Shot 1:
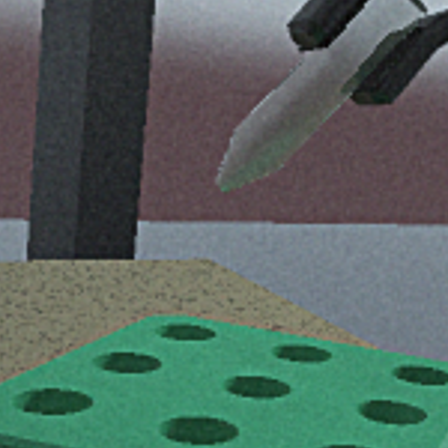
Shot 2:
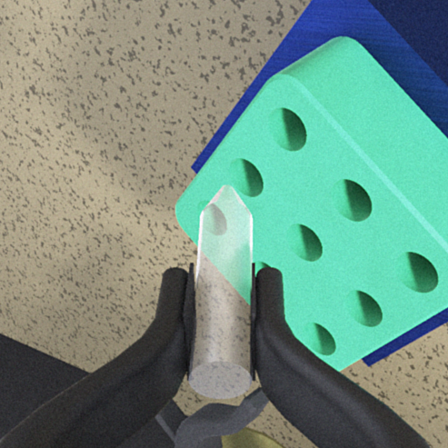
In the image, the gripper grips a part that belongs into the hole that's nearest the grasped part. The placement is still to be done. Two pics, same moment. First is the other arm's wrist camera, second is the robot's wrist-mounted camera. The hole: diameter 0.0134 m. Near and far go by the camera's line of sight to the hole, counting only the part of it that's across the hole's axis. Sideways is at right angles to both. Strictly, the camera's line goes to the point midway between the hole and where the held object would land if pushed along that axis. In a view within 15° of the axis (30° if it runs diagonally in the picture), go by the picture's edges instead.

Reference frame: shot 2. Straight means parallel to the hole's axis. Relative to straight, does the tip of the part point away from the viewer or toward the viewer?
away
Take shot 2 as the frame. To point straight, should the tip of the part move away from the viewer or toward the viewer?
toward
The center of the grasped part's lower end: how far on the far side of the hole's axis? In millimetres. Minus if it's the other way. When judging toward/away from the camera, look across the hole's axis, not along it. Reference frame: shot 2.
-3
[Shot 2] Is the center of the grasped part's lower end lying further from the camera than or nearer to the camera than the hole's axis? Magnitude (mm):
nearer, 3 mm
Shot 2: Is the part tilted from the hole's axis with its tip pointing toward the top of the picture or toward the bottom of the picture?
up
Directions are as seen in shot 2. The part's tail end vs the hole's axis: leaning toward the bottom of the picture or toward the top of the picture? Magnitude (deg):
down, 30.2°
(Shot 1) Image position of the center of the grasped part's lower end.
(220, 187)
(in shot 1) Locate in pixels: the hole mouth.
(185, 332)
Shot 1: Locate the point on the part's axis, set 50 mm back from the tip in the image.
(380, 20)
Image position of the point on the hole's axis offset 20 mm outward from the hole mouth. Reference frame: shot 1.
(193, 243)
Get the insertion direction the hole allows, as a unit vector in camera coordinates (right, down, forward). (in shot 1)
[-0.13, 0.98, 0.16]
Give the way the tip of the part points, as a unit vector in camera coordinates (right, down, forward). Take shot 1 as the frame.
[-0.69, 0.72, -0.03]
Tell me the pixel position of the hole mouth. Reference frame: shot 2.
(287, 129)
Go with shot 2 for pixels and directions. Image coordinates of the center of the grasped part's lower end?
(227, 189)
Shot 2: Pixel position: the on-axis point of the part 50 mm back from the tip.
(221, 346)
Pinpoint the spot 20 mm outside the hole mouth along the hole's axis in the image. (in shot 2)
(243, 160)
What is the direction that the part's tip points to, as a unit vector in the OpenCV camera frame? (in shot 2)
[0.01, -0.69, 0.73]
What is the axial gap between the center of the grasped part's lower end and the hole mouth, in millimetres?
32 mm
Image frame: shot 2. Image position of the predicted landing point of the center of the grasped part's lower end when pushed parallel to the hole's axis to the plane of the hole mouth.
(300, 136)
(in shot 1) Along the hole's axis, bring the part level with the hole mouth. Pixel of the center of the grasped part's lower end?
(206, 333)
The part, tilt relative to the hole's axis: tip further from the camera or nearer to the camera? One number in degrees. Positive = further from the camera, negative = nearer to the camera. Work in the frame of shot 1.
-1.9
